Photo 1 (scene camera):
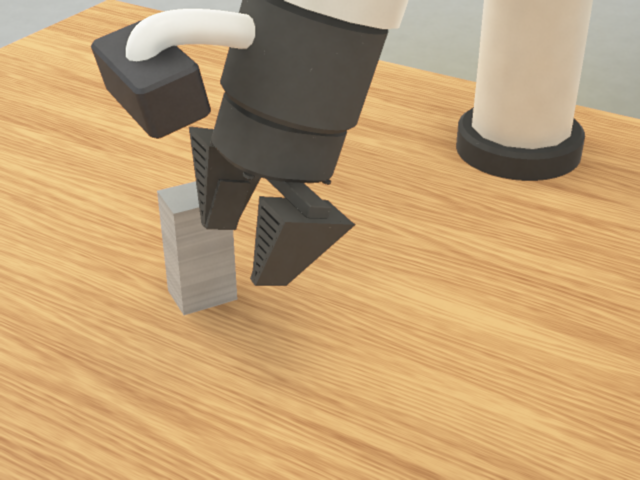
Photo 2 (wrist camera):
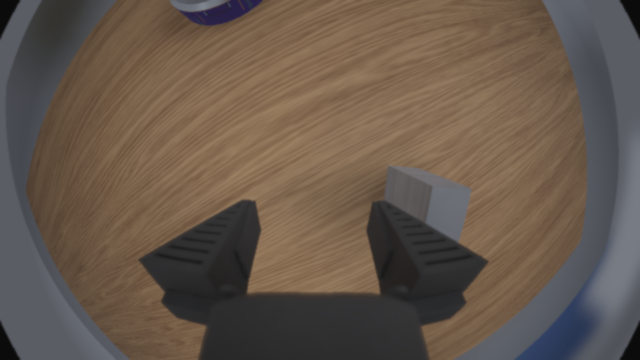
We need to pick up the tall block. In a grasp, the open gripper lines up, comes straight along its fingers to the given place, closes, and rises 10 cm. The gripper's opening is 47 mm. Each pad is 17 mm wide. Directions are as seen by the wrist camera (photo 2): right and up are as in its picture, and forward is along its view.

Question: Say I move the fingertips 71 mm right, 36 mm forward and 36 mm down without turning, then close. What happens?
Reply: The fingers miss it, and close on air.
